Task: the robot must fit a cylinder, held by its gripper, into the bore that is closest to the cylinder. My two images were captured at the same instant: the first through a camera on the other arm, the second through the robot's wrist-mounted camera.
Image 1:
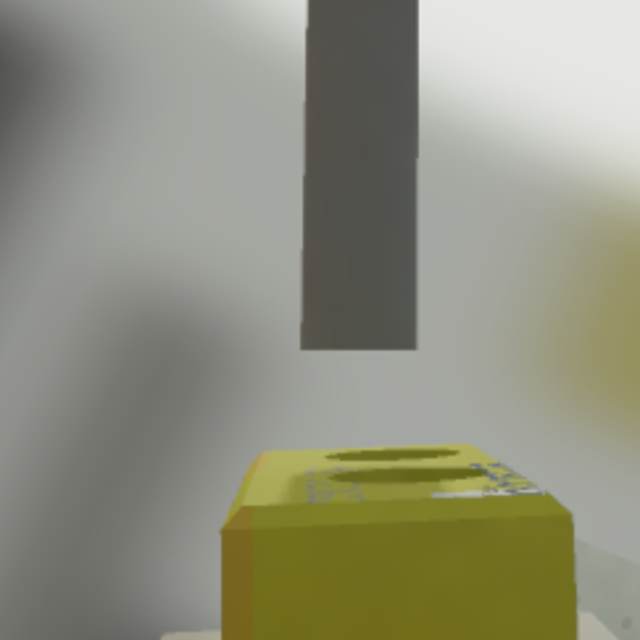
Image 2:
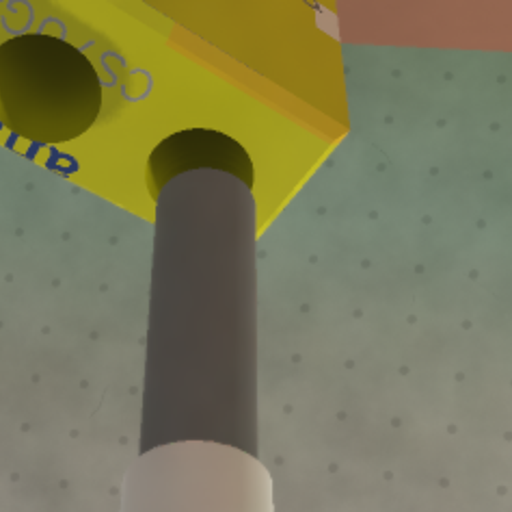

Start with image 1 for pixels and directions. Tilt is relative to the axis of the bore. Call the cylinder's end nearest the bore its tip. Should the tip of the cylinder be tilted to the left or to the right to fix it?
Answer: The tip should be tilted to the right.
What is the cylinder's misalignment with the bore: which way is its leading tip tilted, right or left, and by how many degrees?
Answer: Left, 2 degrees
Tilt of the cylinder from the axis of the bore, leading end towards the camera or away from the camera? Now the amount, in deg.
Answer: towards, 1 degree
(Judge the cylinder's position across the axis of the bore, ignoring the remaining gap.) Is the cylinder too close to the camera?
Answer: Yes.
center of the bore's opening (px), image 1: (393, 454)
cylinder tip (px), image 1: (358, 349)
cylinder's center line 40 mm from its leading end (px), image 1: (362, 60)
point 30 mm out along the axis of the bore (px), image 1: (387, 232)
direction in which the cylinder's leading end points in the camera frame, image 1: [0.00, 0.99, -0.15]
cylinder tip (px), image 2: (205, 210)
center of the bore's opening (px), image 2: (199, 177)
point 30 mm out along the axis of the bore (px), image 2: (196, 301)
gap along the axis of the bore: 14 mm
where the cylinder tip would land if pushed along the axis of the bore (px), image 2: (206, 154)
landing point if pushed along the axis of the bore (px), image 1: (361, 456)
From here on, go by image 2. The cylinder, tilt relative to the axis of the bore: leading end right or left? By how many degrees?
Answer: right, 1 degree
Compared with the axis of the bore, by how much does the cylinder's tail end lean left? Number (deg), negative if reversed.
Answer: 1
